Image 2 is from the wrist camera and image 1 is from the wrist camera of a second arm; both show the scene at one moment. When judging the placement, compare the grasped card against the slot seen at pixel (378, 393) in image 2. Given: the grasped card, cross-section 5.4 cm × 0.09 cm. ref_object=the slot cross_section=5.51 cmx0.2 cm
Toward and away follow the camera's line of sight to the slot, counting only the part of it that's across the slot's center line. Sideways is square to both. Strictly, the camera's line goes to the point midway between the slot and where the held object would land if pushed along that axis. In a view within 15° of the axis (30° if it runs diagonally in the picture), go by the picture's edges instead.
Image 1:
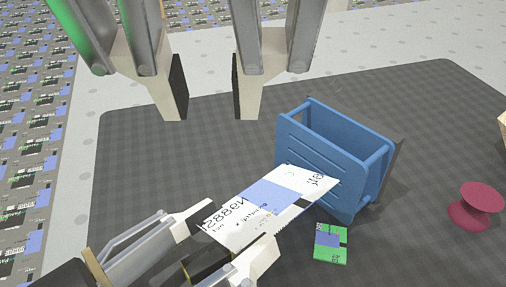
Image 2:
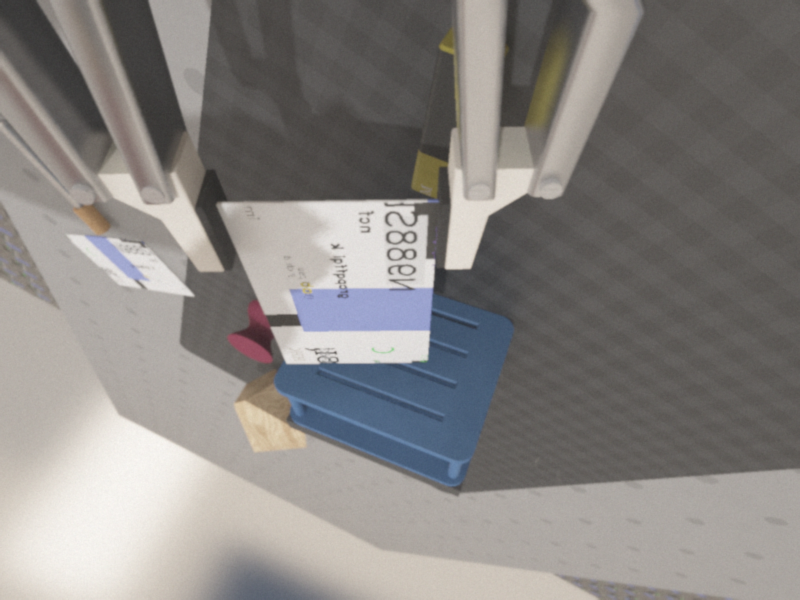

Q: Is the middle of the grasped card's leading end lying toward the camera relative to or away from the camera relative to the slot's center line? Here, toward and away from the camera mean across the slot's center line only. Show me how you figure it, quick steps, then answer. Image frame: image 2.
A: Image 2: leading end at (357, 362), slot at (378, 393)
Image 1: leading end at (309, 171), slot at (315, 151)
Let g be the gap along the axis, d the offset away from image 2's camera, and s the offset to the right in image 2
s ≈ -6.6 mm
In image 2 it looks 13.0 mm out along the axis: 0.4 g + 0.92 d + 0.04 s = 13.0
In image 1 it looks 11.9 mm out along the axis: 0.79 g + 0.28 d + 0.55 s = 11.9
Solving: g = 17.2 mm, d = 6.9 mm
Answer: away

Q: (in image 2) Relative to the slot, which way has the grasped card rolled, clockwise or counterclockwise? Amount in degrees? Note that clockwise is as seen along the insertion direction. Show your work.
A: Across its leading end, its midline runs from (290, 362) to (423, 361)
Matched to the slot, that would run from (298, 340) to (419, 384)
So it's rolled about 22° counterclockwise
Answer: 22° counterclockwise
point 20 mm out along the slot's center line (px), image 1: (298, 164)
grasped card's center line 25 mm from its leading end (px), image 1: (286, 188)
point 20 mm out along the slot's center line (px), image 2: (376, 372)
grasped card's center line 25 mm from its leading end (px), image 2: (350, 329)
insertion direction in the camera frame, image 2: [0.01, 0.55, 0.84]
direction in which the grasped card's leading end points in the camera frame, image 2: [0.01, 0.55, 0.84]
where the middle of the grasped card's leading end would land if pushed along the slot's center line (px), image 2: (360, 380)
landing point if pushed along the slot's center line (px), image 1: (324, 160)

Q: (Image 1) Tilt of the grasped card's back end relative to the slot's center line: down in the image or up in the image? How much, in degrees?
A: 0°
